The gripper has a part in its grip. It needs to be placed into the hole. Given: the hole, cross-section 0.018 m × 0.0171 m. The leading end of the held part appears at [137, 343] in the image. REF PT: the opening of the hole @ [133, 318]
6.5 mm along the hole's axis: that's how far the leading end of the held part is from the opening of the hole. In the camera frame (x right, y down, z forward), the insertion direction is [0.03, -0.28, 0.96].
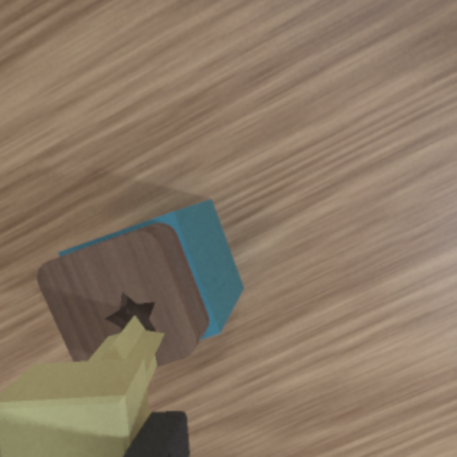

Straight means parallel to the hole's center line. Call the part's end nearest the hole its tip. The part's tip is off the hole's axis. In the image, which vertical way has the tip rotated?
Down
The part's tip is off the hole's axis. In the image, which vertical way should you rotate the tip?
Up
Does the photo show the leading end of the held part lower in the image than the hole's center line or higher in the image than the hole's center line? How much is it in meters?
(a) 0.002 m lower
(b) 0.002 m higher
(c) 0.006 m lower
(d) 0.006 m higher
c
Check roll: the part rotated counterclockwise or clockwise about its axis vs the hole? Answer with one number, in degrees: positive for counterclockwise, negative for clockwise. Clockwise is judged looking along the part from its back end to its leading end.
-17
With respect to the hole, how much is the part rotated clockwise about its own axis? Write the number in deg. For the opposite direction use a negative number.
17
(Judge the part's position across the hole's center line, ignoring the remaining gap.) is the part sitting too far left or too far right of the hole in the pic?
too far right
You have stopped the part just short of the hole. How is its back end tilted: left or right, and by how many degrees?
Right, 7°
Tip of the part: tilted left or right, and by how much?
Left by 7°
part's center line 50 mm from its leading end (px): [104, 397]
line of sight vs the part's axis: 17°
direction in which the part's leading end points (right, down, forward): [-0.08, -0.25, 0.96]
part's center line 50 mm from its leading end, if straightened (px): [79, 403]
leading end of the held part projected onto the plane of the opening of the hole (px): [143, 337]
